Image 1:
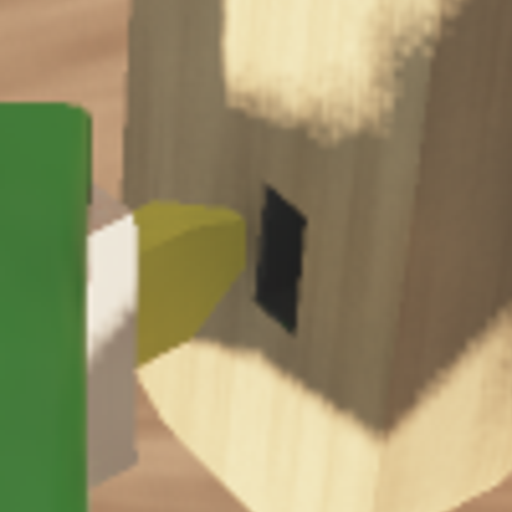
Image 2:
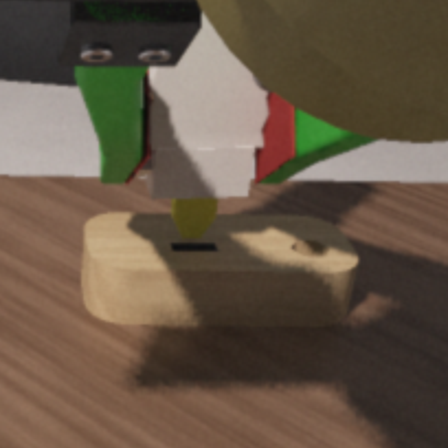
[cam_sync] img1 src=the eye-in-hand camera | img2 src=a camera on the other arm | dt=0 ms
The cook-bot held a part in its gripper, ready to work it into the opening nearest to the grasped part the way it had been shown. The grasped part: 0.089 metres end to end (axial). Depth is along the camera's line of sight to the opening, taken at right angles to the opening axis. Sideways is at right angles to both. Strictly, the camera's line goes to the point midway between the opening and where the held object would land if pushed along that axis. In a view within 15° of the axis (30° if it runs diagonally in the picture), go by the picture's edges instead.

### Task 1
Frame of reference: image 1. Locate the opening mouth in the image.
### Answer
(279,260)

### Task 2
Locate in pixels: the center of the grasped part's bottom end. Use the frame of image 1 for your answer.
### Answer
(237,238)

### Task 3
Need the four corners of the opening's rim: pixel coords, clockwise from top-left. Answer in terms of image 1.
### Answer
(267,186), (303,218), (292,333), (256,300)

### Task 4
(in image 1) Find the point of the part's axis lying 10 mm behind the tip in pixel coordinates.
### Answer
(126,295)

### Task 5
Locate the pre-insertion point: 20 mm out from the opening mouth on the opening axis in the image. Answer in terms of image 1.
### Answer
(36,361)

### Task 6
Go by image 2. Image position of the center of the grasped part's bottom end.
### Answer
(190,236)

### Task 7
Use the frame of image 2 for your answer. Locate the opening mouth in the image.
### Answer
(194,247)

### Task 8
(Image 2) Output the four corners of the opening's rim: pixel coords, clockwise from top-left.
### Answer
(171,242), (214,243), (217,251), (173,250)

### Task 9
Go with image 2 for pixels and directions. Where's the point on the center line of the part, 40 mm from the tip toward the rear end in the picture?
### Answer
(208,74)

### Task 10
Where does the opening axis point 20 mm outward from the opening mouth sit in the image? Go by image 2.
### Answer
(204,166)

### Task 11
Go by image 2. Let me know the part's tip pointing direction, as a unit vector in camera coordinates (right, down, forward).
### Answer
[0.00, 0.78, 0.62]

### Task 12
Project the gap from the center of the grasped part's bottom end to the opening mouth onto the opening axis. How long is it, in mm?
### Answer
0.8 mm

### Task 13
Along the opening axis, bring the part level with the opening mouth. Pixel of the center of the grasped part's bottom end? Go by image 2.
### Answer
(190,239)

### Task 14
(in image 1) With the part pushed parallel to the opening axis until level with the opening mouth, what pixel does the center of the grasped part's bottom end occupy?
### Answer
(246,234)

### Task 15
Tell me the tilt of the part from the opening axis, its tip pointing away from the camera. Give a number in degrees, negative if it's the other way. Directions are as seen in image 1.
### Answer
2

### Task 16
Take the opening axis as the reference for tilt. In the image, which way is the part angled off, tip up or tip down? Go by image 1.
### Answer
Tip up

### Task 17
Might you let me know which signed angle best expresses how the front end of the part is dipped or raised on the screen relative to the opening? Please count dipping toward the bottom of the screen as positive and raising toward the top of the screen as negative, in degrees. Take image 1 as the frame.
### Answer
-4°

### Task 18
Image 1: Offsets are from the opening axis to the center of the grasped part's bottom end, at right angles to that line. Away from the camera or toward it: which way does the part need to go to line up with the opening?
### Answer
toward

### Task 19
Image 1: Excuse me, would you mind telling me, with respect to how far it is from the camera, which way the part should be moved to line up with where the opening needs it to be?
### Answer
Nearer the camera

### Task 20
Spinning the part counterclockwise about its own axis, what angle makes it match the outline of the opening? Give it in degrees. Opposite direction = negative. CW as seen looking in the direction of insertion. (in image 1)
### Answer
-2

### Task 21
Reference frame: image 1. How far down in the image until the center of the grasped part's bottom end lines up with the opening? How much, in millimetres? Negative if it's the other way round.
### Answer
2.6

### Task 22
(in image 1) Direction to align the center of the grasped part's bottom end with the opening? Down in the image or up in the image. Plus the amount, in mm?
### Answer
Down, 2.6 mm

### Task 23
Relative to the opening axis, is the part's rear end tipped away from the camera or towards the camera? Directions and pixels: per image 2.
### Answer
Towards

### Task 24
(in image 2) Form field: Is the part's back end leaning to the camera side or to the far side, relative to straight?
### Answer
The back end leans 5° to the camera side.

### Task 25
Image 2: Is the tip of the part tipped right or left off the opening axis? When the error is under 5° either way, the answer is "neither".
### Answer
neither
